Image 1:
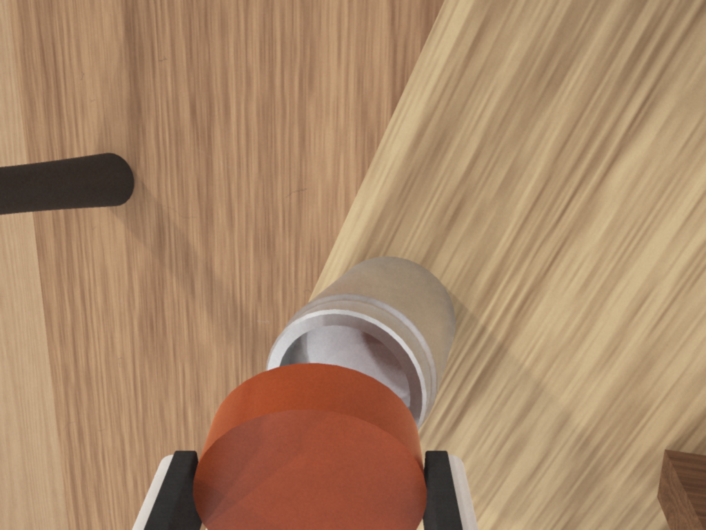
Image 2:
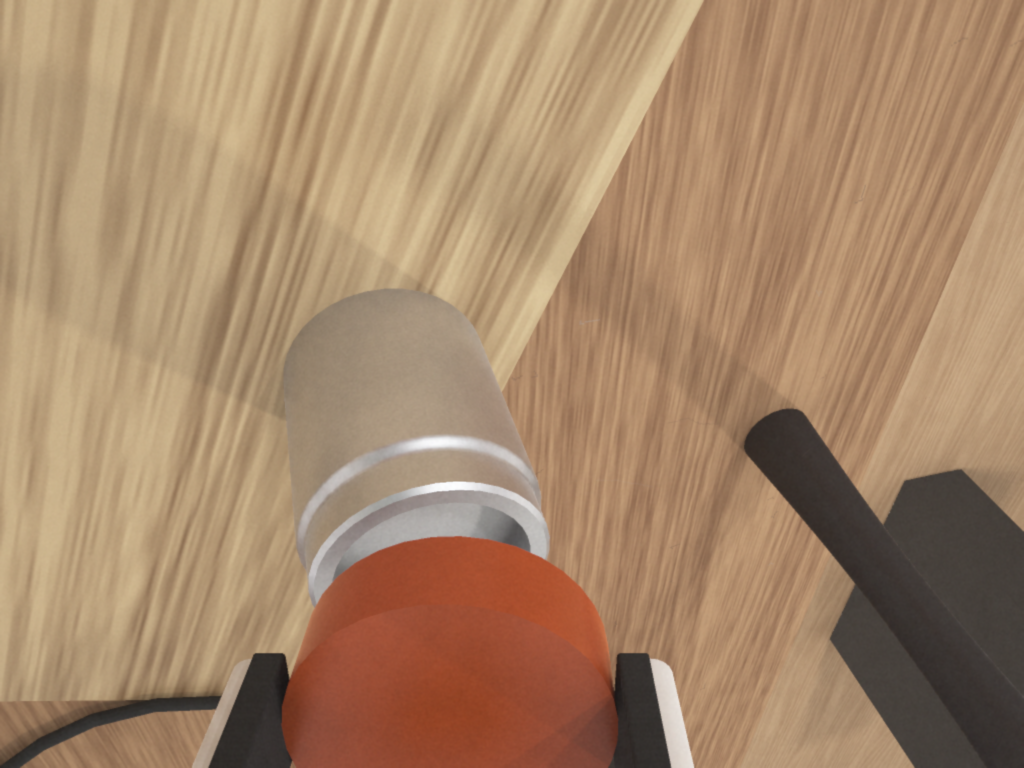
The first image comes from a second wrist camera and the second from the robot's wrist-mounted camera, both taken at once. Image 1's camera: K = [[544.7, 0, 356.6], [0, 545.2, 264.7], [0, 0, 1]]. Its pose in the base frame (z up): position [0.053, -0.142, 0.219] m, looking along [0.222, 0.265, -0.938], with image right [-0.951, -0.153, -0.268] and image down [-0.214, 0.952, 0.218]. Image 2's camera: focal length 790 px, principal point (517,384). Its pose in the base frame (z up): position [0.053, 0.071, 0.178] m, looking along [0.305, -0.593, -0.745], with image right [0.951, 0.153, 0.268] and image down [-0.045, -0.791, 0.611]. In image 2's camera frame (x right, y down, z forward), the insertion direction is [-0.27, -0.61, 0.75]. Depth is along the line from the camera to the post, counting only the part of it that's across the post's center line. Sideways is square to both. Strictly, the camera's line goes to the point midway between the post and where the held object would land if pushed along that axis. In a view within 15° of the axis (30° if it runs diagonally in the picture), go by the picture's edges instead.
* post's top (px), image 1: (341,391)
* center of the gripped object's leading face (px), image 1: (315,447)
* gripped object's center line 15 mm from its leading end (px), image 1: (310,493)
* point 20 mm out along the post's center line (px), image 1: (319,424)
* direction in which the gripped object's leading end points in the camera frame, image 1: [0.00, -0.44, 0.90]
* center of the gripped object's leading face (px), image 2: (457,657)
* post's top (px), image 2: (434,573)
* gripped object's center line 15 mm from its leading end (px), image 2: (451,724)
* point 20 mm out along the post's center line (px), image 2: (454,656)
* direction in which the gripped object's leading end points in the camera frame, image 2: [0.00, -0.44, 0.90]
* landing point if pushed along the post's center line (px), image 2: (433,558)
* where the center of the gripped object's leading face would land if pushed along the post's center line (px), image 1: (341,406)
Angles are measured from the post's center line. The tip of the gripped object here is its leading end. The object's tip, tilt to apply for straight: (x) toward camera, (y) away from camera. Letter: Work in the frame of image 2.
x
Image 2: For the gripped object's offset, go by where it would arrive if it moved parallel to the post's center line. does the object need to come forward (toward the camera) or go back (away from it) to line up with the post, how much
back, 5.0 mm
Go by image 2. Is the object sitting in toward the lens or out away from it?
in
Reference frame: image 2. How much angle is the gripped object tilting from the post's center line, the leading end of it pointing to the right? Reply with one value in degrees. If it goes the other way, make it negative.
14
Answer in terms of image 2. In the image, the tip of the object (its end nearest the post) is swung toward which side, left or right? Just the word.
right
